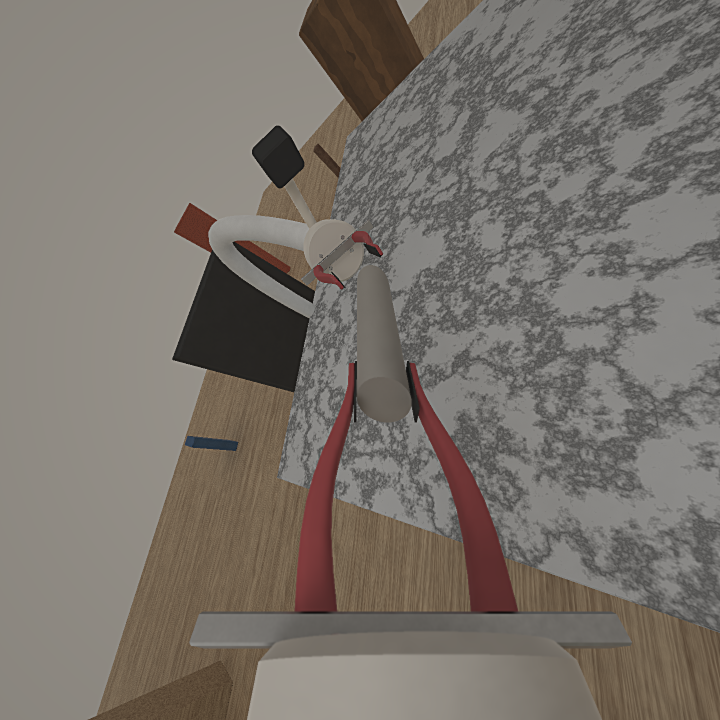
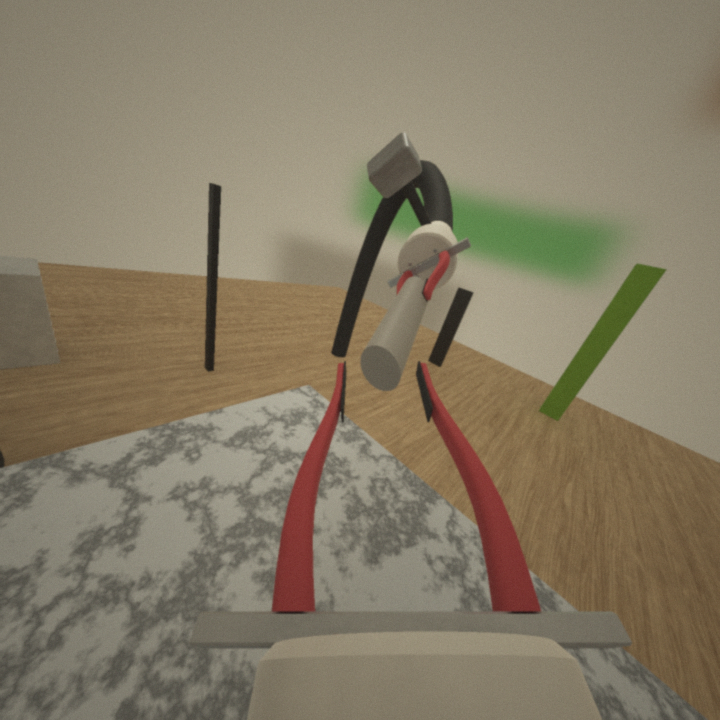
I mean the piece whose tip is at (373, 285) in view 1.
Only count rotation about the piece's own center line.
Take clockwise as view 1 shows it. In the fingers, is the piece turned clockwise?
no
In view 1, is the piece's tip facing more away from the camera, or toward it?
away
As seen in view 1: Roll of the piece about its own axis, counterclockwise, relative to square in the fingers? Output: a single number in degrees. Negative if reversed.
20
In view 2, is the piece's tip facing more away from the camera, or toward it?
toward
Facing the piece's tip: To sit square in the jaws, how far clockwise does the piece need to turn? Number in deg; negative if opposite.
-20
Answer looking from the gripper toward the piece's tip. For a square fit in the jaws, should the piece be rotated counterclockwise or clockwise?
clockwise
